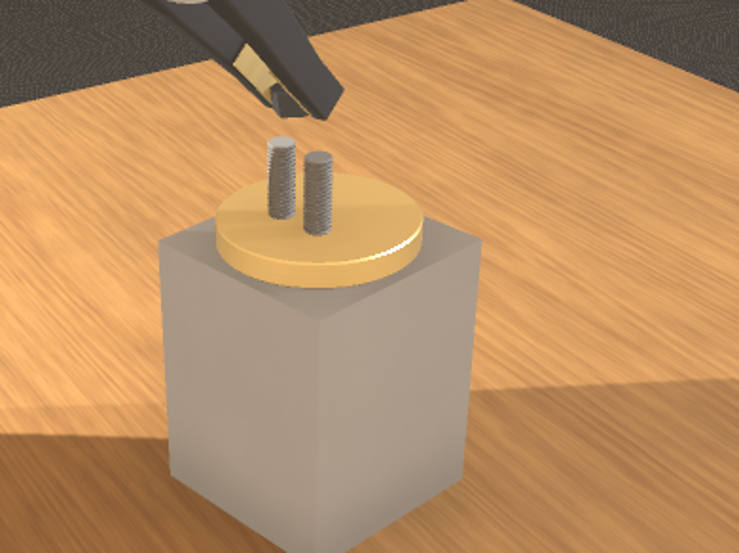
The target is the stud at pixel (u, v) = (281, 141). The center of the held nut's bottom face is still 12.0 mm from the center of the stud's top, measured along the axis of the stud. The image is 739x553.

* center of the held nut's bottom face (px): (298, 108)
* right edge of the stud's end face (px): (295, 141)
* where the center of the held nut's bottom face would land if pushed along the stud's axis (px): (298, 135)
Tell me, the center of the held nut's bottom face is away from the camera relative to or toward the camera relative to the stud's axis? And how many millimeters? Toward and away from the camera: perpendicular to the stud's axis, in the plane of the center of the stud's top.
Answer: away, 6.2 mm
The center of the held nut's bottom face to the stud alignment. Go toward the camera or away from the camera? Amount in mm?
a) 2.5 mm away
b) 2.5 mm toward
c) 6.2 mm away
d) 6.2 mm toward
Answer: d
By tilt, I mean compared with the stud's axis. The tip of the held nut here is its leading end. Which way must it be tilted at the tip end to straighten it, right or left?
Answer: left
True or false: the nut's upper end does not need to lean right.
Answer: false
